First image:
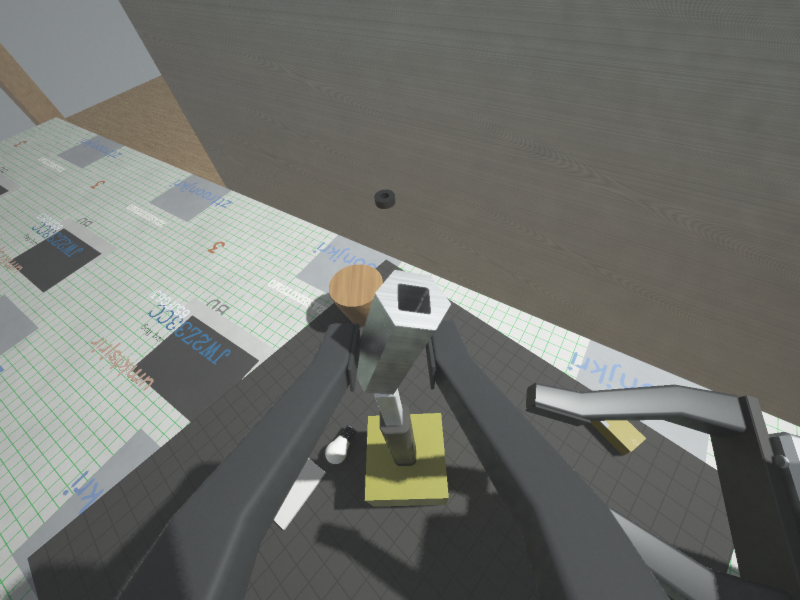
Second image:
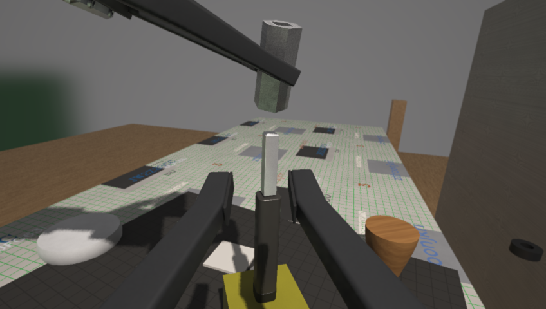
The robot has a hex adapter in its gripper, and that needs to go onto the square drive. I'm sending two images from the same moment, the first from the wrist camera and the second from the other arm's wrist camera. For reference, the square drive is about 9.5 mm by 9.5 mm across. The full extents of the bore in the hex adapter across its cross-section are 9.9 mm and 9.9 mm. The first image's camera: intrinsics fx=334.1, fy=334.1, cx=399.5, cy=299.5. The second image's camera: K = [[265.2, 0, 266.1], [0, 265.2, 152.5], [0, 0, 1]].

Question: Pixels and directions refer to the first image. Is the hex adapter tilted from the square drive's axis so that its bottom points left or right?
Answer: left
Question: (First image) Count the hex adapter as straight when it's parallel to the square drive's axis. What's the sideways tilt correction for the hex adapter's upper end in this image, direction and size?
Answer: Left, 18°
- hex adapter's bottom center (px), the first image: (379, 370)
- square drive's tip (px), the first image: (384, 385)
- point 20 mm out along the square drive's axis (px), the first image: (378, 366)
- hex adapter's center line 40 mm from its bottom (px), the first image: (405, 316)
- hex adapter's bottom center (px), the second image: (270, 105)
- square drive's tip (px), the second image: (270, 132)
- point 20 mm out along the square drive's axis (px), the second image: (271, 103)
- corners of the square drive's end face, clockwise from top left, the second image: (263, 131), (274, 131), (277, 133), (266, 133)
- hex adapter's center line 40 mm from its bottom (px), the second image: (279, 42)
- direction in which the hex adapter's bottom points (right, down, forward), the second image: [-0.13, 0.81, 0.57]
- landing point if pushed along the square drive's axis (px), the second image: (269, 132)
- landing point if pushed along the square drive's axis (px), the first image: (384, 387)
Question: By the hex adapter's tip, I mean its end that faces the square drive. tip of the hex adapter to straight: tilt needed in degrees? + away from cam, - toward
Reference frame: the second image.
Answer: -18°
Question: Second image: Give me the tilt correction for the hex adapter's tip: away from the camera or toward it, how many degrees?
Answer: Toward the camera, 18°
